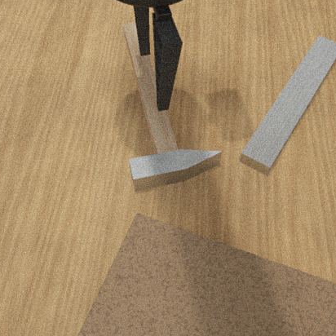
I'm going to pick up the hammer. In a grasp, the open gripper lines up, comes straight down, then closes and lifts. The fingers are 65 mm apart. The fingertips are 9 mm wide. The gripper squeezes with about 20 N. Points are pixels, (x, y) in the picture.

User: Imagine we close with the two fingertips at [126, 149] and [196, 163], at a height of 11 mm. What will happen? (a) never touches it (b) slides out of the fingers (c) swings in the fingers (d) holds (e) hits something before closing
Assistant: e
